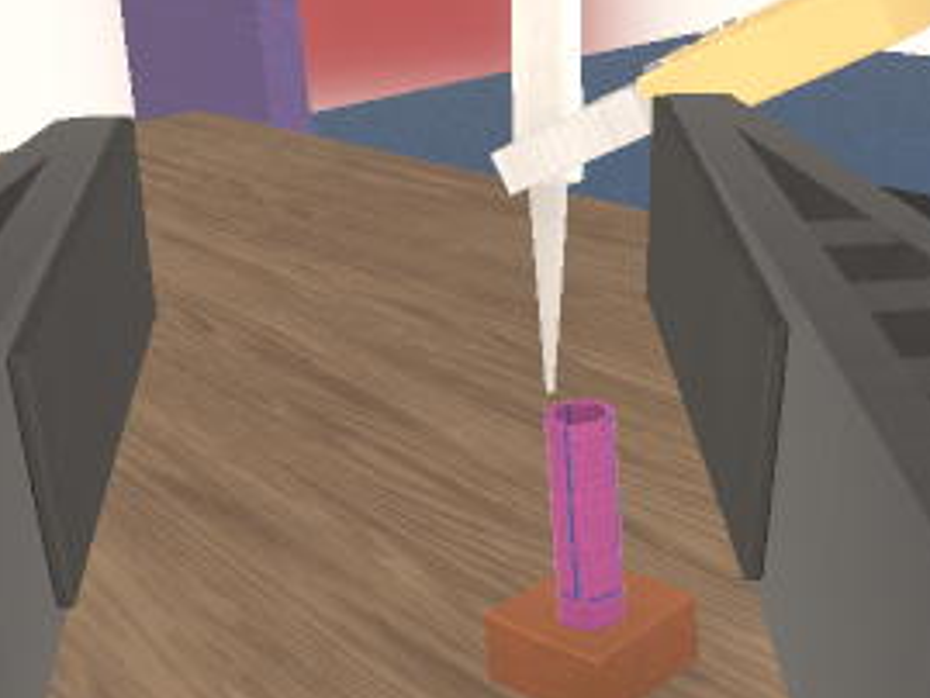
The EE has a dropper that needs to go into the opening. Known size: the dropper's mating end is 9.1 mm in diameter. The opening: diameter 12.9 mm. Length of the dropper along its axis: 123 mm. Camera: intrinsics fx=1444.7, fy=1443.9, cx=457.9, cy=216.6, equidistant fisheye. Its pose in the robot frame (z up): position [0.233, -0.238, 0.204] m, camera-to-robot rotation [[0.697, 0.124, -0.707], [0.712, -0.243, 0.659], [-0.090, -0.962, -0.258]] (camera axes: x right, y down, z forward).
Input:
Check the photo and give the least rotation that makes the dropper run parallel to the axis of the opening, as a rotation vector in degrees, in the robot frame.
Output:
[10, 4, 0]
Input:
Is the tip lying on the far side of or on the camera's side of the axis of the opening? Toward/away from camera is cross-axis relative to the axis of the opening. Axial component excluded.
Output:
far side
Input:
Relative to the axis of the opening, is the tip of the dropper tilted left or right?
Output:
left
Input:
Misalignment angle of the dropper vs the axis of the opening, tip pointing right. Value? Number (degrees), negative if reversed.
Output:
-4
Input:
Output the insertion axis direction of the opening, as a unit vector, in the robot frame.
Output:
[0.00, 0.00, -1.00]
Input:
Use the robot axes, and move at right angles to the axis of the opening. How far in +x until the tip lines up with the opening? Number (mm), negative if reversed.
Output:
+9.7
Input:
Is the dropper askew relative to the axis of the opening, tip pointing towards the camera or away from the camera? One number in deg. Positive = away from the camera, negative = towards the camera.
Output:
-10
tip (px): (550, 391)
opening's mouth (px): (578, 413)
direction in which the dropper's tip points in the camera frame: [0.02, 1.00, 0.09]
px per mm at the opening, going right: 4.4
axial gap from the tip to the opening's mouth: 2.9 mm
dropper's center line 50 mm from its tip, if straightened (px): (534, 184)
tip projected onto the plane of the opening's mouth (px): (550, 402)
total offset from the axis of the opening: 9.8 mm
